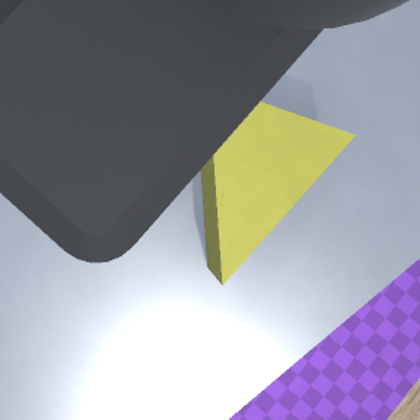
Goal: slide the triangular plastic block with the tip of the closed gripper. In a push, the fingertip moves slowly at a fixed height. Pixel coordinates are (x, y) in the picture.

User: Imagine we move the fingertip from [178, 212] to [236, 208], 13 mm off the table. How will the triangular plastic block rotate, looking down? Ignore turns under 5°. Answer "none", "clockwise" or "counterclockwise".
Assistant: counterclockwise
